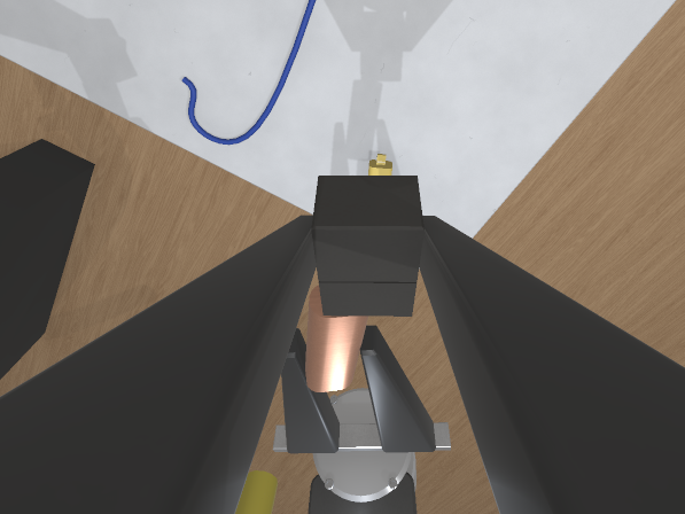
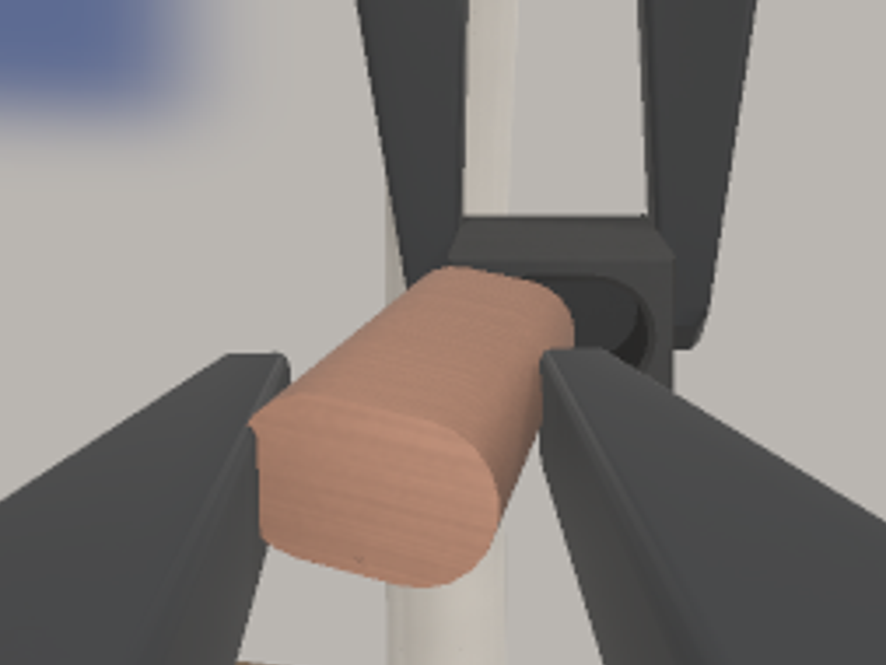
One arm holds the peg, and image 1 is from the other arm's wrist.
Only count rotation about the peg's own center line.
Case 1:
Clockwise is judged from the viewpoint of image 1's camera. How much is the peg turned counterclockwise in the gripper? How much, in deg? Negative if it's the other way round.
11
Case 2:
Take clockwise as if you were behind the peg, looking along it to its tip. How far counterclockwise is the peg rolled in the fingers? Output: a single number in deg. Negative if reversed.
-11
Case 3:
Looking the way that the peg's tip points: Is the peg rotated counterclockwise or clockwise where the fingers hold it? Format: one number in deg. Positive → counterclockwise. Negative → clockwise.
-11
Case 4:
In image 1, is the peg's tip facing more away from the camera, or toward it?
toward
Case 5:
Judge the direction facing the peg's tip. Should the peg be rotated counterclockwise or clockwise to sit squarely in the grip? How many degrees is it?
clockwise, 11°
